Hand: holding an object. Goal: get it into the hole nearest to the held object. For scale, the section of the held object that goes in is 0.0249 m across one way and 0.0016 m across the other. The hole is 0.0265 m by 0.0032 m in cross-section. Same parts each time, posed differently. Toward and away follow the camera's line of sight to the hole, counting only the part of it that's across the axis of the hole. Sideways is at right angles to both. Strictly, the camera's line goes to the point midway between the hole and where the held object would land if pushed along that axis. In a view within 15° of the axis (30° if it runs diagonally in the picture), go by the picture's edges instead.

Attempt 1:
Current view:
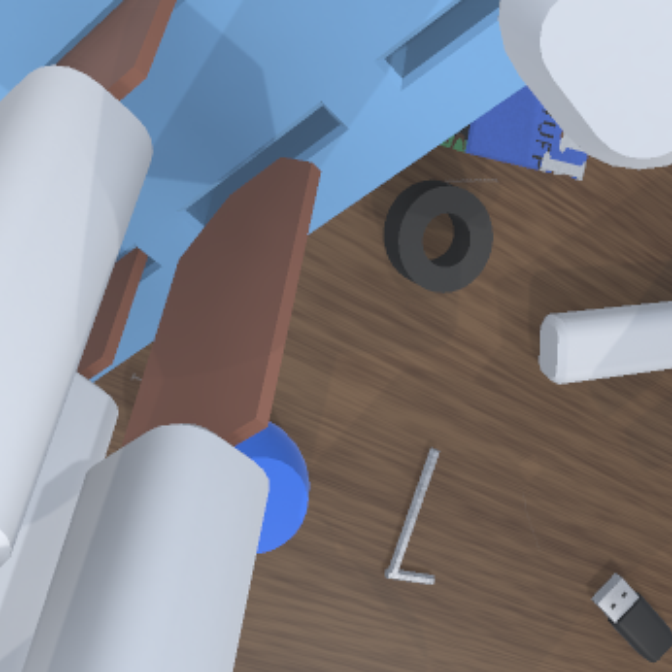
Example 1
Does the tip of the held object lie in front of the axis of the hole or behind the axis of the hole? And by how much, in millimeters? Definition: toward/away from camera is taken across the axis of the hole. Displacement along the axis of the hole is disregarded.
0.0 mm
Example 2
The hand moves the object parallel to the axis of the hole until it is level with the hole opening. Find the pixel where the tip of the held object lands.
(258,172)
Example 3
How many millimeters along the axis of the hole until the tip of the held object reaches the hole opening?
1.3 mm

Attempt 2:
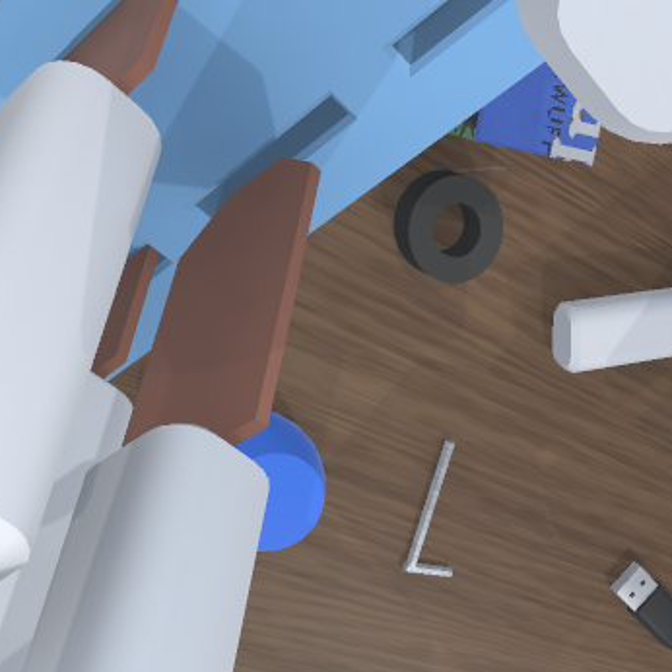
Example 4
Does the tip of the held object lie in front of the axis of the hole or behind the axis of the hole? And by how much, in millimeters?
1.9 mm behind
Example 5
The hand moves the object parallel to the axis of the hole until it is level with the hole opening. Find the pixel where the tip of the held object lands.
(258,174)
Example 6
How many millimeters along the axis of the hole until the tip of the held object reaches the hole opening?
0.9 mm

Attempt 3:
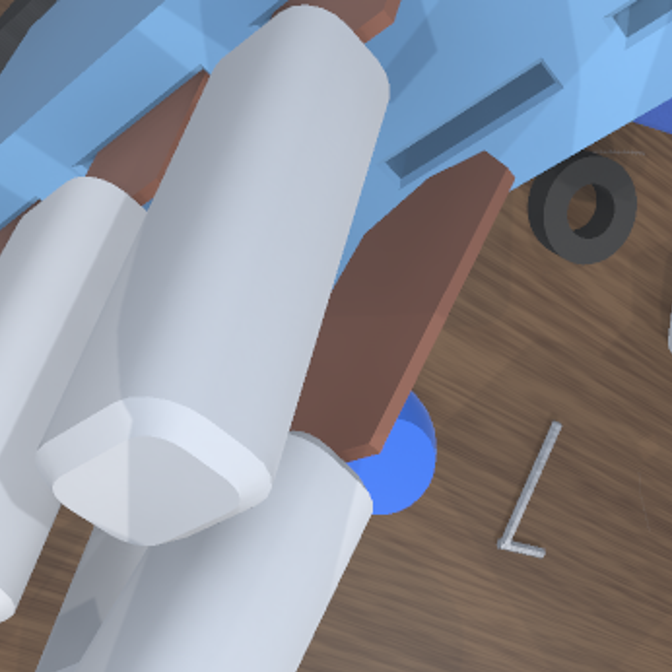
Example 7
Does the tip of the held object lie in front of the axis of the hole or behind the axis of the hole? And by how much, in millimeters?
0.2 mm in front
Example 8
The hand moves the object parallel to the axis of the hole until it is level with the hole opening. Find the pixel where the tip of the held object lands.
(467,126)
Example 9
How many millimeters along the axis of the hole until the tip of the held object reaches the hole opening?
8.3 mm

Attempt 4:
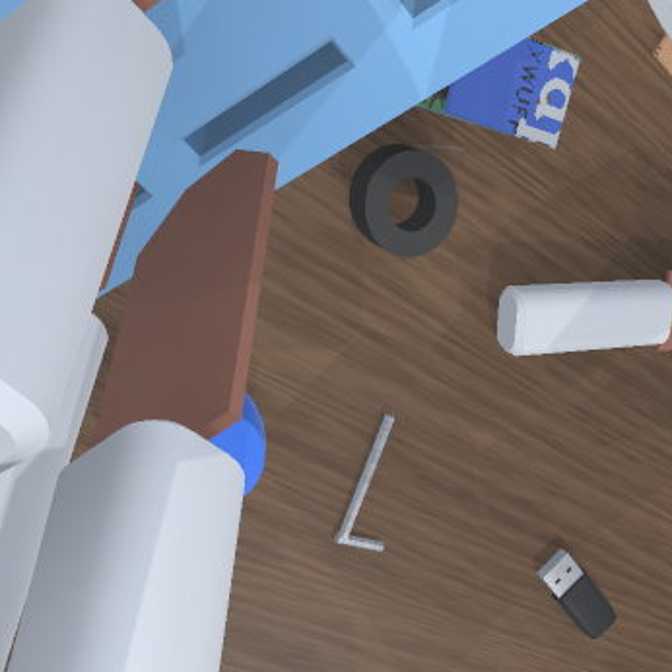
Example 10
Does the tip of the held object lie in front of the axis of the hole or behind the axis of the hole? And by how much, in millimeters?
5.5 mm behind
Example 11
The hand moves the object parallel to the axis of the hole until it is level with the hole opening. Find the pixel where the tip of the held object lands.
(224,128)
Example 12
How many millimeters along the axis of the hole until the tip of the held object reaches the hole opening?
9.4 mm

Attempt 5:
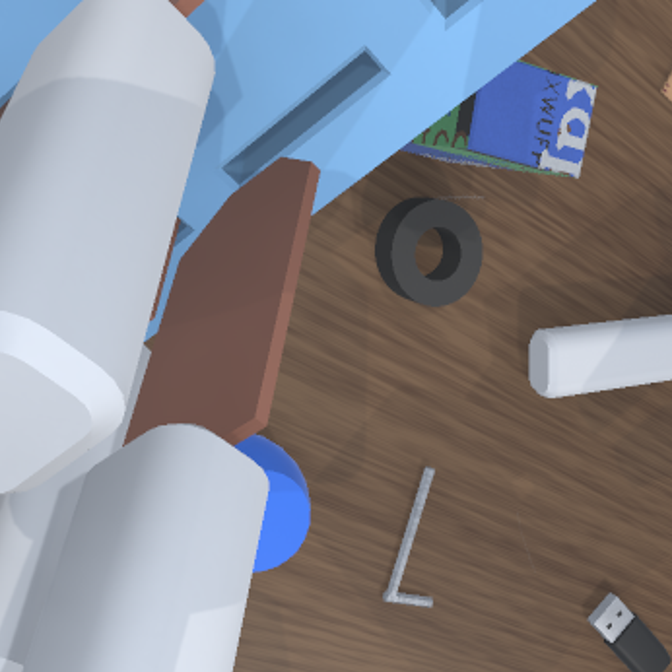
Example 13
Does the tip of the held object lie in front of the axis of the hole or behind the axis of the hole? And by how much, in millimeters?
5.7 mm behind
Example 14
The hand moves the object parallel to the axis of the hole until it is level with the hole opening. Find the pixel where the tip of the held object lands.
(262,153)
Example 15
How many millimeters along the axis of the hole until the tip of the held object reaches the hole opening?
6.1 mm

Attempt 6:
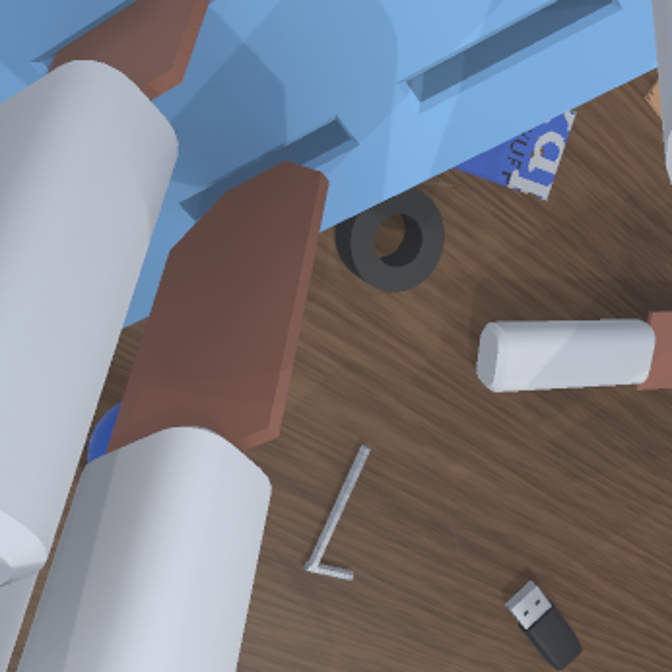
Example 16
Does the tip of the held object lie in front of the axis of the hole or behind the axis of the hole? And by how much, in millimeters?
0.5 mm behind
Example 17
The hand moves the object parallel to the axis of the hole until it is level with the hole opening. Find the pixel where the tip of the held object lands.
(257,177)
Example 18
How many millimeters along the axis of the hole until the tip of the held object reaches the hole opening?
0.2 mm

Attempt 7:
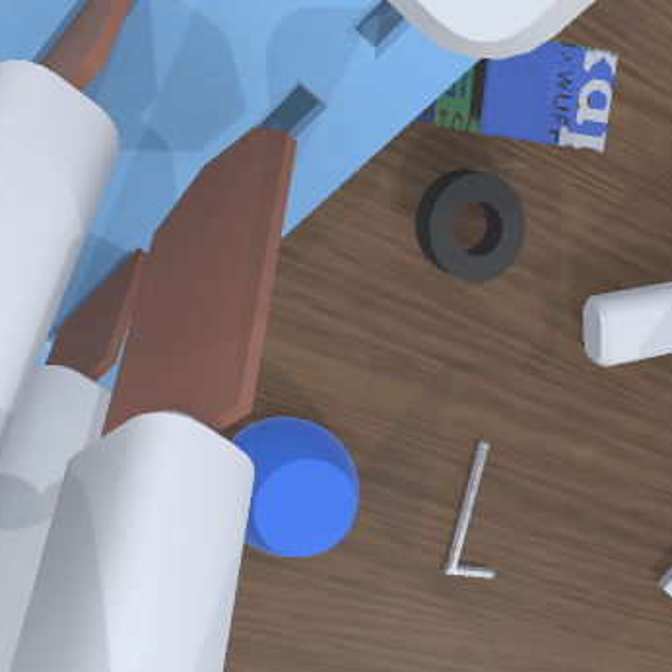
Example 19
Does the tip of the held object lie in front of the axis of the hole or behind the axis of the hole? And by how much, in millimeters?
2.2 mm in front
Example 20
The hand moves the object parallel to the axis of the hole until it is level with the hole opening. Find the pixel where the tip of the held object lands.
(234,139)
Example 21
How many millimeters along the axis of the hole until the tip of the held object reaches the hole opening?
1.8 mm

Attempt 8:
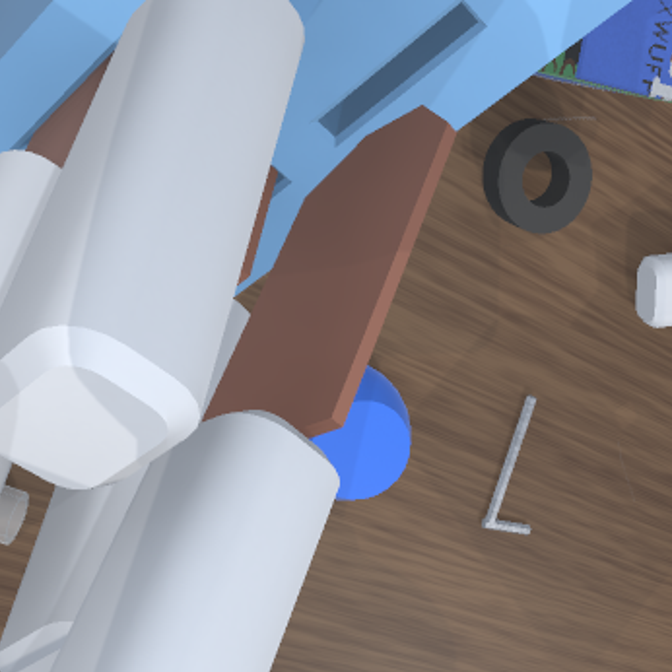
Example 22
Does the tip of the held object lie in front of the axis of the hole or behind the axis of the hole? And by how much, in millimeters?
1.6 mm in front
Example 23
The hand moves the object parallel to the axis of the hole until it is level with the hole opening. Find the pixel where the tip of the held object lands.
(405,68)
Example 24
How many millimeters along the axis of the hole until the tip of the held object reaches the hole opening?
11.6 mm
